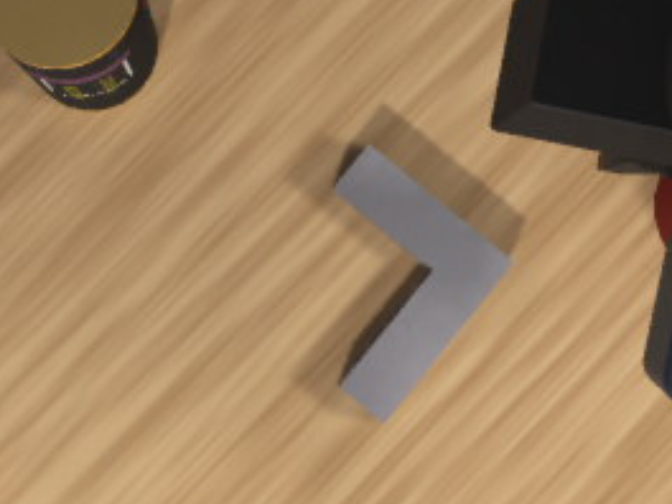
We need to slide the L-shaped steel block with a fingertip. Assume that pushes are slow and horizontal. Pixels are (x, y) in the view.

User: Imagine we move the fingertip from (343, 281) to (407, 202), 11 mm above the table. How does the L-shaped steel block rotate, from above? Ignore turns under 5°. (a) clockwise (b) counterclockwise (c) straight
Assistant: a
